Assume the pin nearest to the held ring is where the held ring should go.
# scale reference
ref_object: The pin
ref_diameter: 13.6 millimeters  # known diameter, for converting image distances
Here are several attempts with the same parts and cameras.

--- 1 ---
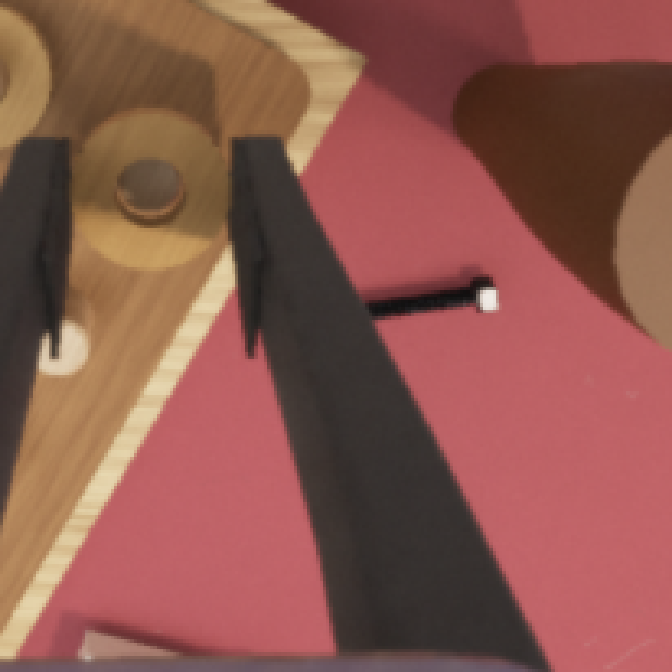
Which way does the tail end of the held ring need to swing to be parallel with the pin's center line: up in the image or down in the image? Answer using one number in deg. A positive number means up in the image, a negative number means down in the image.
0
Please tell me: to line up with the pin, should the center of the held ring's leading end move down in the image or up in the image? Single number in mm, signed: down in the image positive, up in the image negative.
0.0
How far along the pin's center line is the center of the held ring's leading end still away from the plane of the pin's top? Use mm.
Hard to tell from nearly end-on: about 0 to 16 mm. A side view would settle it.

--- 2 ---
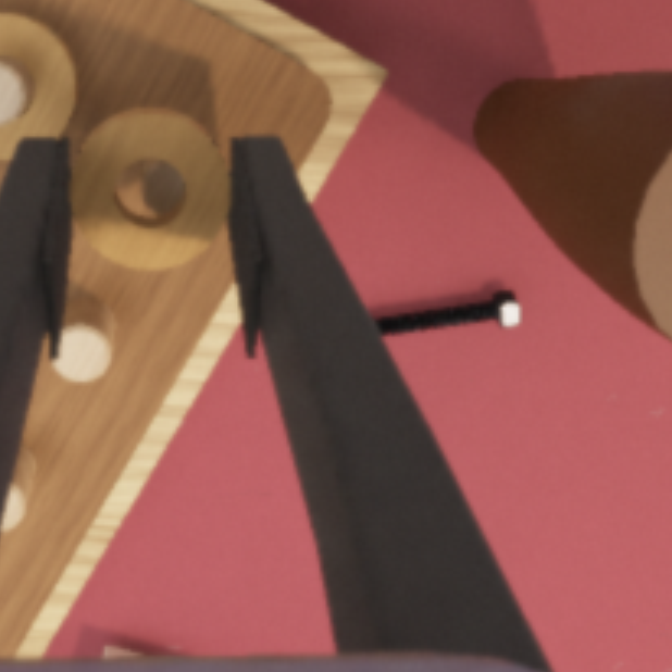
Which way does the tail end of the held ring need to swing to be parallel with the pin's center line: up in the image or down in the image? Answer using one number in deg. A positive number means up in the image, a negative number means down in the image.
2
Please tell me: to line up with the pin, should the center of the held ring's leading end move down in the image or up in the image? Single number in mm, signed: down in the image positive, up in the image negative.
2.2
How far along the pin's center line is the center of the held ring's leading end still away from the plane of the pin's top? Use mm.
Hard to tell from nearly end-on: about 0 to 19 mm. A side view would settle it.
